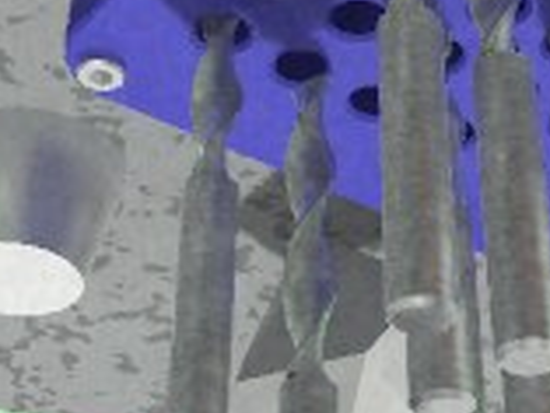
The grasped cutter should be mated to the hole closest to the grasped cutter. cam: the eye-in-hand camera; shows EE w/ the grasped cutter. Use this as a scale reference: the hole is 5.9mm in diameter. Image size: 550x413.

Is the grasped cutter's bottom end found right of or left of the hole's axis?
Right
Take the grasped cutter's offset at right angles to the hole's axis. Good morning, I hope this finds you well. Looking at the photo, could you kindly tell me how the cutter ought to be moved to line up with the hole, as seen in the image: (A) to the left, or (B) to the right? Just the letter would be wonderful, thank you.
A
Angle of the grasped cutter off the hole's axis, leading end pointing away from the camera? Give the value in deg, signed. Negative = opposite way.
0.0
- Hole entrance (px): (300, 70)
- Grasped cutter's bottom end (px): (312, 86)
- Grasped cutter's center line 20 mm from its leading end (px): (310, 247)
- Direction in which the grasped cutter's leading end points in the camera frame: [0.03, -0.74, 0.68]
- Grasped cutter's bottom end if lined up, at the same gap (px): (300, 85)
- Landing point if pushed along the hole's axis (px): (312, 70)
